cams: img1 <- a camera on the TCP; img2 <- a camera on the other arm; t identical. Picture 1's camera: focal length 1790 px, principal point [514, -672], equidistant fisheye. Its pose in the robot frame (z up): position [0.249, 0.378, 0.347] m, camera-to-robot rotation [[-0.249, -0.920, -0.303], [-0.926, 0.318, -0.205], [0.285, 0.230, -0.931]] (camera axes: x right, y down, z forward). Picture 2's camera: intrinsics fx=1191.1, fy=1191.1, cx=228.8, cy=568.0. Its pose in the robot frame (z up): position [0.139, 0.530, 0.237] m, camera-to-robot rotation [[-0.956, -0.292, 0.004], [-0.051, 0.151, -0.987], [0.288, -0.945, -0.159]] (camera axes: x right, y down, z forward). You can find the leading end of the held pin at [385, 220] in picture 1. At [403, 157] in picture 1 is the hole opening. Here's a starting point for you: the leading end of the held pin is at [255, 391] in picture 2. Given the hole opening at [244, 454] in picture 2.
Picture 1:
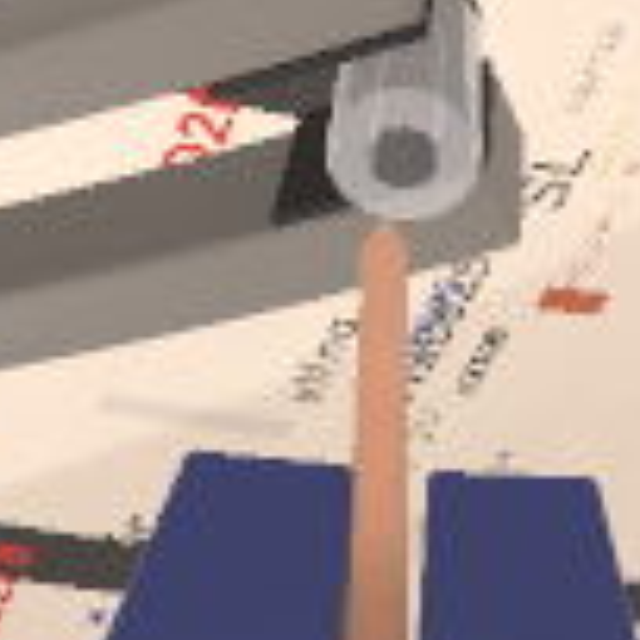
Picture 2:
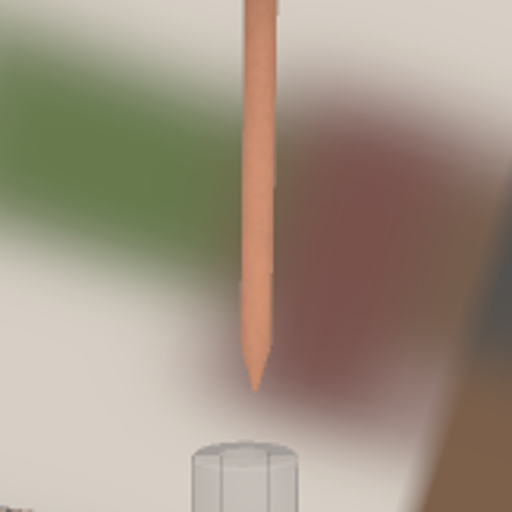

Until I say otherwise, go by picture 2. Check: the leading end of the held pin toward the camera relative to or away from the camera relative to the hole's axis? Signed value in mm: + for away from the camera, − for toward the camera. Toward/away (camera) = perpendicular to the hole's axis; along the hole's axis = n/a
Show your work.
Picture 2: leading end at [255, 391], hole at [244, 454]
Picture 1: leading end at [385, 220], hole at [403, 157]
Let g be the gap along the axis, d the offset away from picture 2's camera, and s the offset to the right in picture 2
s ≈ 1.3 mm
In picture 2 it looks 7.6 mm out along the axis: 0.97 g + 0.25 d = 7.6
In picture 1 it looks -1.0 mm across the axis (right is positive): 0.9 d + 0.44 s = -1.0
Solving: g = 8.3 mm, d = -1.7 mm
=> -1.7

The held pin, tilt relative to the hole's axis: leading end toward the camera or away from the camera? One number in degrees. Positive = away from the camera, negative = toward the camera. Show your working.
If it were straight, the held pin would be seen about 79° from end-on
It's seen about 80° from end-on
Its rear end leans 80 - 79 = 1° away from the camera, so its leading end points toward the camera
=> -1

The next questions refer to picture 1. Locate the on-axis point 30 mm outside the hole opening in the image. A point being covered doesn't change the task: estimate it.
[387, 344]

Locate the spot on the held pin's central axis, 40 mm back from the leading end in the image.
[379, 517]

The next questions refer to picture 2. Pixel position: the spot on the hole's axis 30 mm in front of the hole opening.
[244, 202]

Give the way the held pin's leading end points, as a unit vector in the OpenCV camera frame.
[-0.01, 0.95, 0.31]

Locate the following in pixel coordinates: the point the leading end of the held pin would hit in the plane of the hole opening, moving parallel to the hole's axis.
[255, 457]

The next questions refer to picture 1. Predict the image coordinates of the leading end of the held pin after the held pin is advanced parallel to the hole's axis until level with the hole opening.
[390, 175]

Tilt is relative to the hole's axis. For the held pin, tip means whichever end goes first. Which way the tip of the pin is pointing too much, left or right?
It points too much to the left.

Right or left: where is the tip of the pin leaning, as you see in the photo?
left
